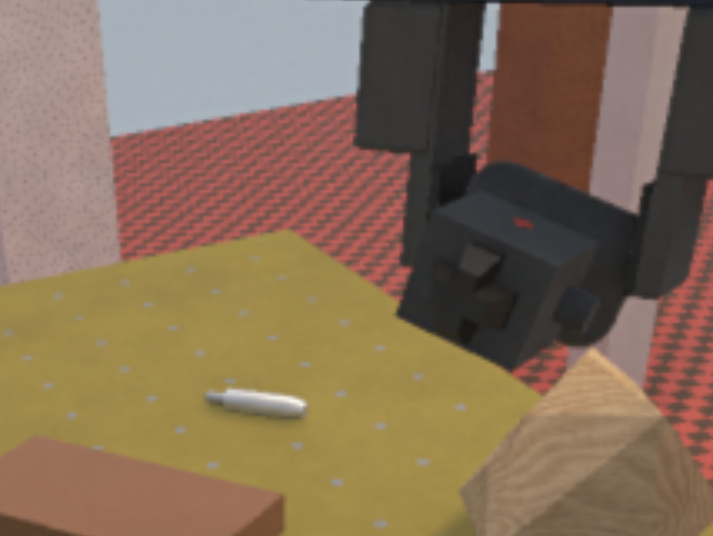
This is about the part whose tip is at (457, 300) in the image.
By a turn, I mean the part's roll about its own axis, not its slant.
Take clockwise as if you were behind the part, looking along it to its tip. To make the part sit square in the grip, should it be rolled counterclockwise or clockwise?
clockwise
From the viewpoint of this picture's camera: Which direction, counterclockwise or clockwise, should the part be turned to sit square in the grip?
counterclockwise
